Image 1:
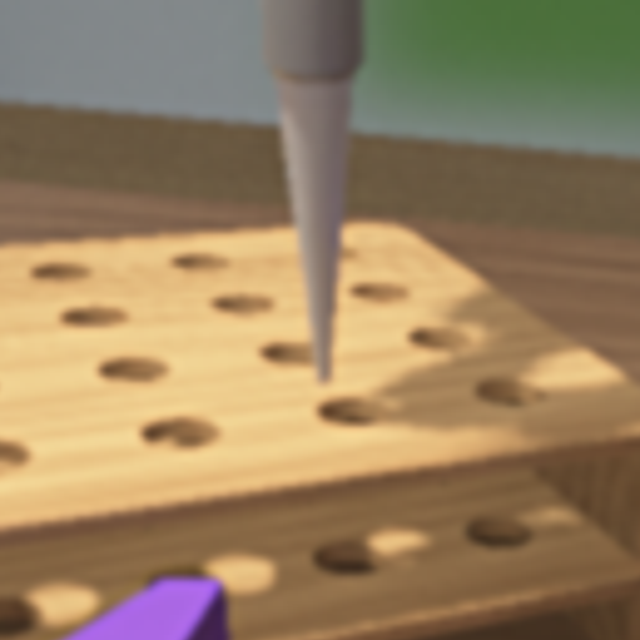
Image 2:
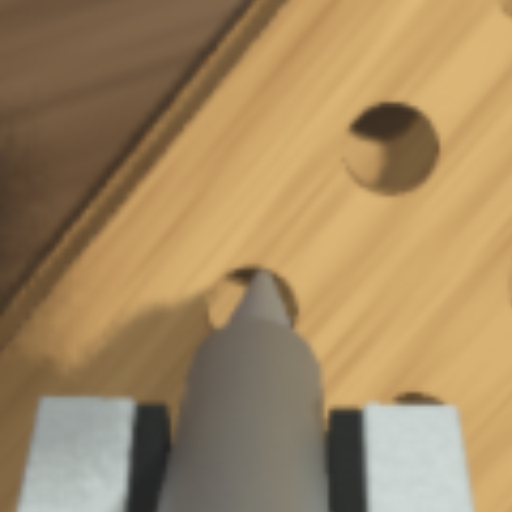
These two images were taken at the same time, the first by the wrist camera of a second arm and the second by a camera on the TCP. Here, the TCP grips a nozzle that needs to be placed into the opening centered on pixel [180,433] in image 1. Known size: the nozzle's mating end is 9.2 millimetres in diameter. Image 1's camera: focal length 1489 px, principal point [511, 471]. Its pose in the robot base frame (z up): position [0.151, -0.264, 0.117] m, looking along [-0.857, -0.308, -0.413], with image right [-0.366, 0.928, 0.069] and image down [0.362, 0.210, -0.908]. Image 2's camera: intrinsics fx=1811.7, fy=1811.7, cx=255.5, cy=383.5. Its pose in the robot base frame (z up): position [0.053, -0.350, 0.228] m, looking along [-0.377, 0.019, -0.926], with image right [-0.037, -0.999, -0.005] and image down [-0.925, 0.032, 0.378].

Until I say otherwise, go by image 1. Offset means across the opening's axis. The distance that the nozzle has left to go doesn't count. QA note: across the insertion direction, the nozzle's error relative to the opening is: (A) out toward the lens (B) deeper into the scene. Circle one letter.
B

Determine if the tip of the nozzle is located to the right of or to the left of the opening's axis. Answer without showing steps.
Right

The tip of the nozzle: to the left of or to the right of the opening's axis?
Right

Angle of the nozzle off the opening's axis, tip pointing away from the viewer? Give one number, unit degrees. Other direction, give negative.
6.0

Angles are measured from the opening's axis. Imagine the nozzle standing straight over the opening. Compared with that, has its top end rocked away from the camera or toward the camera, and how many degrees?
Toward the camera, 6.0 degrees.

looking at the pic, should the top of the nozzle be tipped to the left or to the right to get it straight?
right
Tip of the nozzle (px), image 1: [323, 382]
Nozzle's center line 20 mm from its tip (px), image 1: [319, 237]
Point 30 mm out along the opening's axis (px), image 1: [174, 201]
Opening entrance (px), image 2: [390, 149]
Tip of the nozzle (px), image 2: [263, 278]
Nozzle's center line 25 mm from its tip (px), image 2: [258, 336]
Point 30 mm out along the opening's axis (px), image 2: [412, 234]
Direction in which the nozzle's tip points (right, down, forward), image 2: [0.02, -0.27, 0.96]
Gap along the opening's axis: 6 mm
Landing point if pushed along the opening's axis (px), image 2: [263, 260]
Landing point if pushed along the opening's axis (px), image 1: [323, 423]
